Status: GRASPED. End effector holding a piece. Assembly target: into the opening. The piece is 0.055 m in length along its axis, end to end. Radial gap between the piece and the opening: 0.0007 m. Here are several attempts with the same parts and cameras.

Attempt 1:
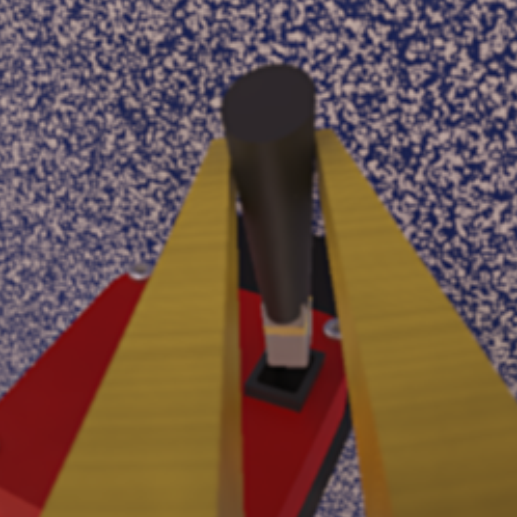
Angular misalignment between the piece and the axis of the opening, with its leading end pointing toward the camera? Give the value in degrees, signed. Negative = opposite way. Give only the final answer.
-4
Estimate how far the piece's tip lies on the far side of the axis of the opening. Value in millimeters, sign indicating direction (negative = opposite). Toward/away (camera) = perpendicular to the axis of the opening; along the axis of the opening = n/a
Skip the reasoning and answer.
-2.2
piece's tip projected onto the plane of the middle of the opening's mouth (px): (288, 376)
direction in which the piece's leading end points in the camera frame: [0.10, 0.85, 0.51]

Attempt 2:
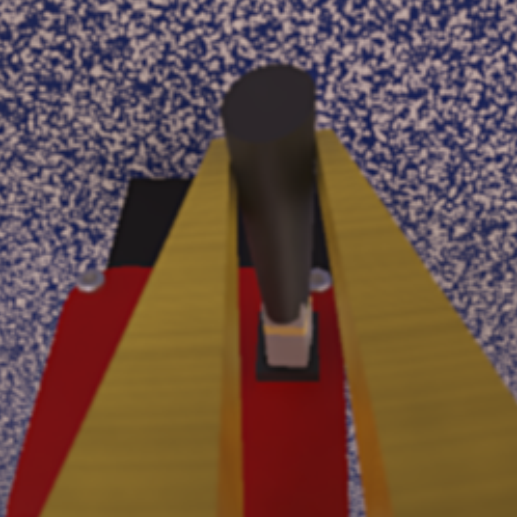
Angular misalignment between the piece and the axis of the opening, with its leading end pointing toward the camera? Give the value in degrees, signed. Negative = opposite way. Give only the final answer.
6
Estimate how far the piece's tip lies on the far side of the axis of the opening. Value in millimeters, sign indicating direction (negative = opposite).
-2.0
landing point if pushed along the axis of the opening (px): (290, 348)
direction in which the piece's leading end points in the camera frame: [0.10, 0.85, 0.51]

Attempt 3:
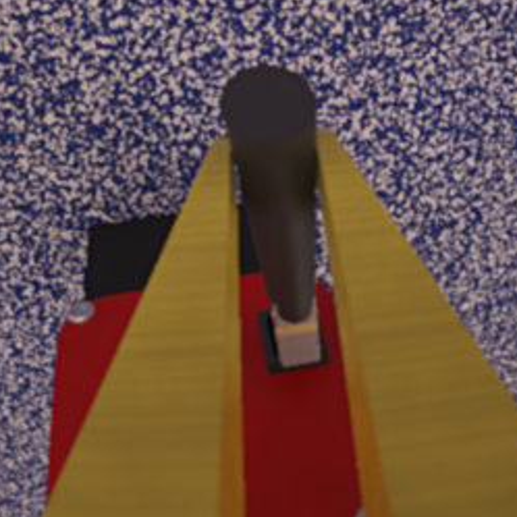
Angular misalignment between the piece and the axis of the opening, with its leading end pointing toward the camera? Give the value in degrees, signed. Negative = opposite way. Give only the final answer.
0
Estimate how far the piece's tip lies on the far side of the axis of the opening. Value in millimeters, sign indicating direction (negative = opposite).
-5.3
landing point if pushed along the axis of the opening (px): (297, 351)
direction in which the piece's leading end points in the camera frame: [0.13, 0.85, 0.51]

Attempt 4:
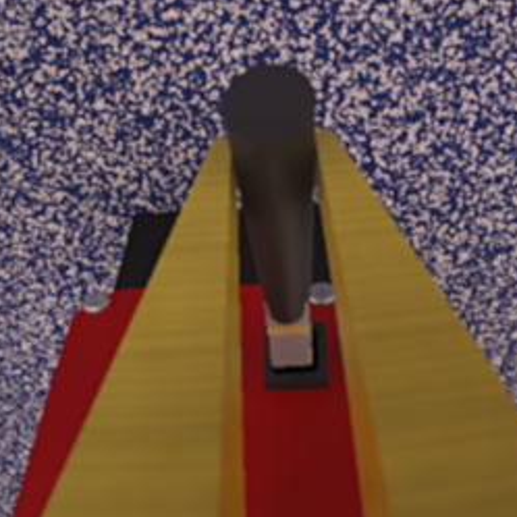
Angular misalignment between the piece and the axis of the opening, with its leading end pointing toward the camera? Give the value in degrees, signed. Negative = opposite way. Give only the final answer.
0
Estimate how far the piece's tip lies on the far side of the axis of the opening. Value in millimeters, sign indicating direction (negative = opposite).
0.1
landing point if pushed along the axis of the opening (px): (292, 350)
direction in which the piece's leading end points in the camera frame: [0.10, 0.85, 0.51]

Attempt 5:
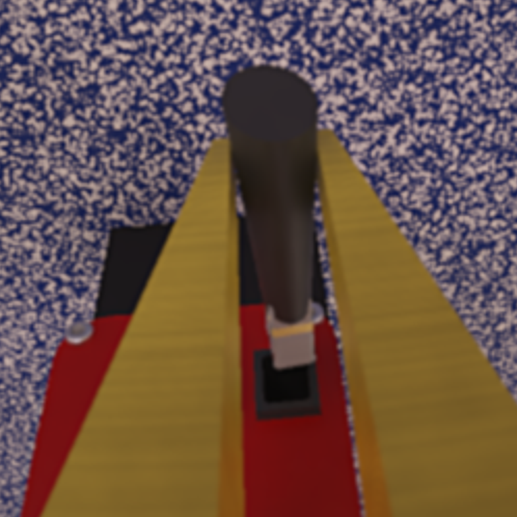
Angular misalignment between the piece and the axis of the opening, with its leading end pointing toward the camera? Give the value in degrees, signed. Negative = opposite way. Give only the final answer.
2
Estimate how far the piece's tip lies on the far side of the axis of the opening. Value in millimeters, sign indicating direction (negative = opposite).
5.0
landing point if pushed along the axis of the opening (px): (291, 356)
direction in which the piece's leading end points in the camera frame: [0.10, 0.85, 0.51]

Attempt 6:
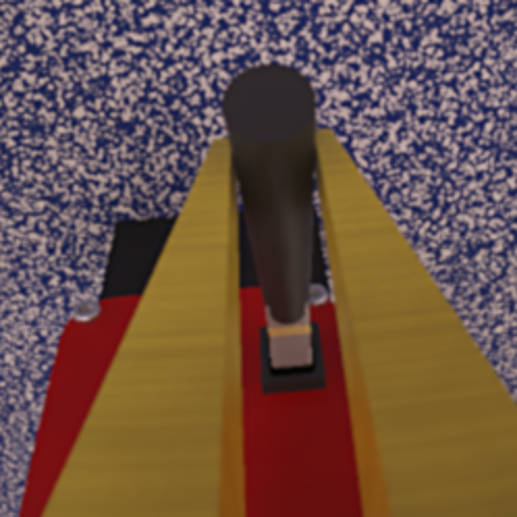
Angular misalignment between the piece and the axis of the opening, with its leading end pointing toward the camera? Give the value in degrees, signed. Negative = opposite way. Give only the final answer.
0
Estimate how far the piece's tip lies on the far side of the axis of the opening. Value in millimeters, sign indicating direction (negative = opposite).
0.0
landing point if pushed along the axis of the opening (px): (291, 351)
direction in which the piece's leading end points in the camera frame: [0.10, 0.85, 0.51]

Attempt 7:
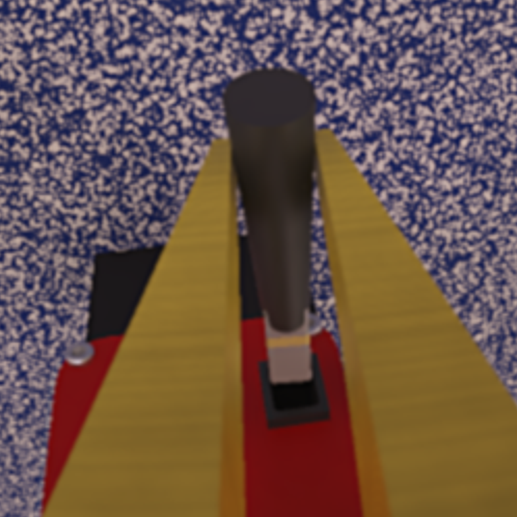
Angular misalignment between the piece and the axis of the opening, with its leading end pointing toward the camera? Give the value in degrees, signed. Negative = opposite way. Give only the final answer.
6
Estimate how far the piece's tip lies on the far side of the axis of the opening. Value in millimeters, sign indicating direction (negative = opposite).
-0.4
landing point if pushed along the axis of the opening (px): (291, 386)
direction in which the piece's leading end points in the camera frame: [0.09, 0.91, 0.41]

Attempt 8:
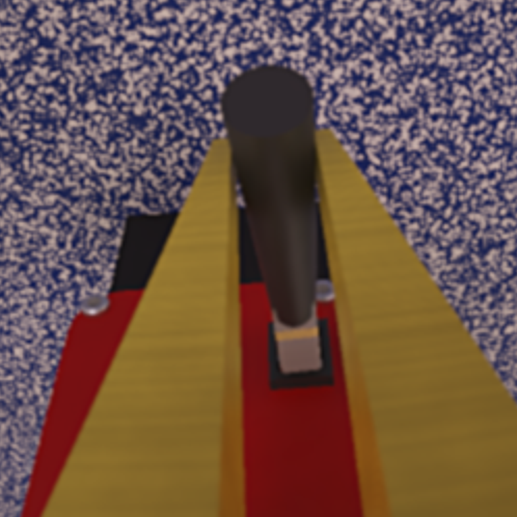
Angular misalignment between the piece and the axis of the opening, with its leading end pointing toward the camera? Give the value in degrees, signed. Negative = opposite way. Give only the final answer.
2
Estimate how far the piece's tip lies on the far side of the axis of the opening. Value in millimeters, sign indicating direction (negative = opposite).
-1.8
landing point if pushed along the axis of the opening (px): (299, 354)
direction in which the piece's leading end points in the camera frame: [0.13, 0.87, 0.47]
